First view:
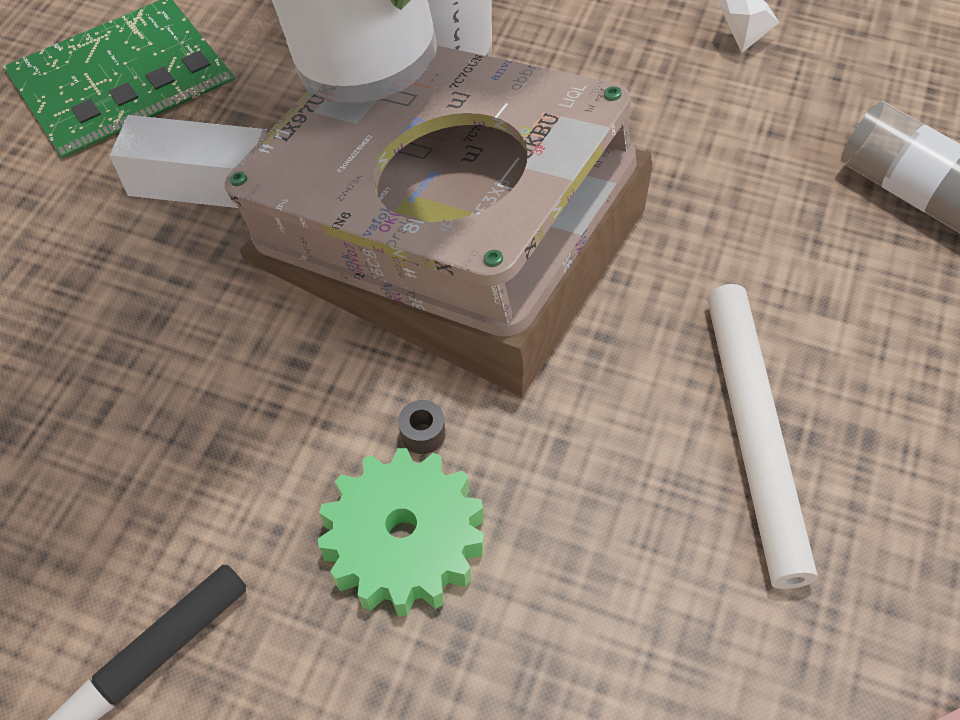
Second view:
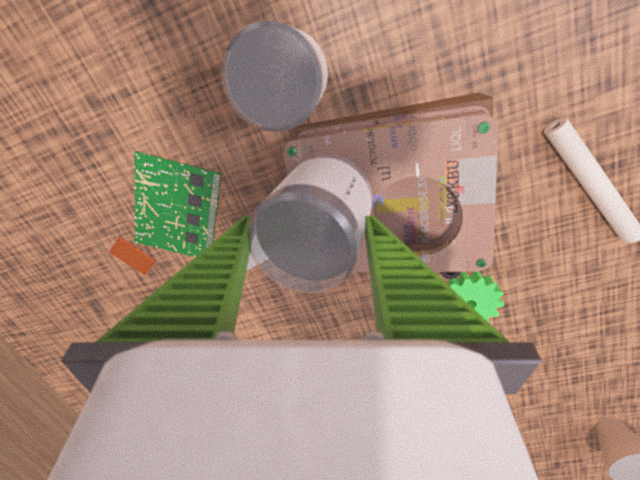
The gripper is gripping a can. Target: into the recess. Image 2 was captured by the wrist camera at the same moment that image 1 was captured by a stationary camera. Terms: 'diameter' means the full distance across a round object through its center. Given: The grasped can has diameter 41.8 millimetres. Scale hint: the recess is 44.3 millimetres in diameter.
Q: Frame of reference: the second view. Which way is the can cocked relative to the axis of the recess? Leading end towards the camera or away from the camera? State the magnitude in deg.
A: 2° away

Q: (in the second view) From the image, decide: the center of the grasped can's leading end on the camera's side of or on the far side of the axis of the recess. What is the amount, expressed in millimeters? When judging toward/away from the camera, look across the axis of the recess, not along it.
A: 2.8 mm to the camera's side

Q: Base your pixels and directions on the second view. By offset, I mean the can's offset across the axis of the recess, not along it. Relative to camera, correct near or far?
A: Far

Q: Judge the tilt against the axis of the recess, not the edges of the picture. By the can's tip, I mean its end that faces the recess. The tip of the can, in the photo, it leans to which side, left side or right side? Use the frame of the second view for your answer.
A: left
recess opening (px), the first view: [449, 165]
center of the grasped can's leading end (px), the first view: [368, 61]
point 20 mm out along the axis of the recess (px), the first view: [433, 108]
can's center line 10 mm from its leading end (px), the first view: [360, 33]
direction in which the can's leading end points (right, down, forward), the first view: [0.15, 0.60, 0.78]
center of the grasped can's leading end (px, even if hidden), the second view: [329, 195]
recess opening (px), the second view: [415, 218]
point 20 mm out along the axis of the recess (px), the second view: [414, 237]
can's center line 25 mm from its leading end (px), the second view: [317, 217]
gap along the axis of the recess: 11.7 mm
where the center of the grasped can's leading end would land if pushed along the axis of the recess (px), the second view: [335, 187]
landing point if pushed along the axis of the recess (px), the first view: [379, 93]

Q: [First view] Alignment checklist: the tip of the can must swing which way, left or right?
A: right
